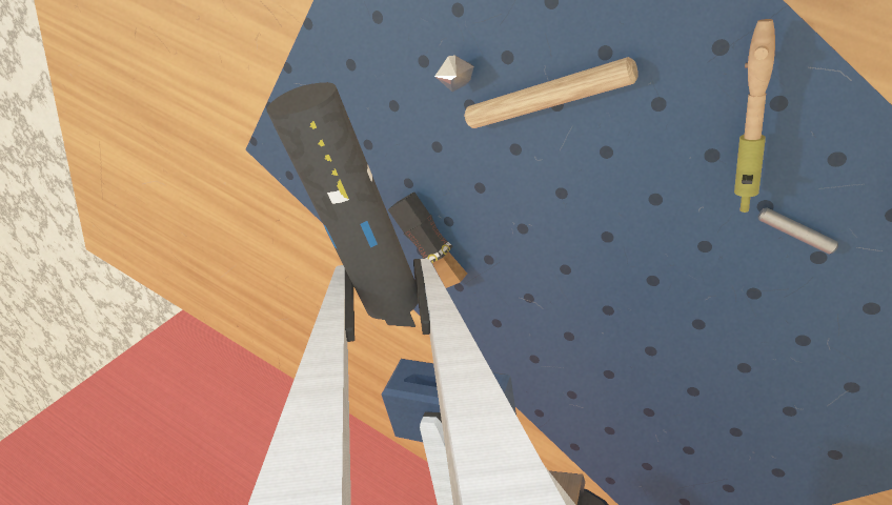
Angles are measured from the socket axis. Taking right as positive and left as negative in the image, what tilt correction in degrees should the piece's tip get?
-7°
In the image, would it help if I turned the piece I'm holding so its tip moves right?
No
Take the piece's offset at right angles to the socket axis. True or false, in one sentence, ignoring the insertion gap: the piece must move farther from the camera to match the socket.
False, it must not move farther from the camera.
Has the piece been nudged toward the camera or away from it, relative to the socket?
Away from it
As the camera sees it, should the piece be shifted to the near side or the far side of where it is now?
the near side
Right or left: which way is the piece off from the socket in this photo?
It's off to the left.
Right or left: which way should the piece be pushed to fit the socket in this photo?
It should be pushed to the right.
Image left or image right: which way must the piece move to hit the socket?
Image right
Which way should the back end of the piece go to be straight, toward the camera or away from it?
Away from the camera, by 2°.
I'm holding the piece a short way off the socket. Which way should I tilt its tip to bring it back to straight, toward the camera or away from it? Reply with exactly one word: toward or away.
toward
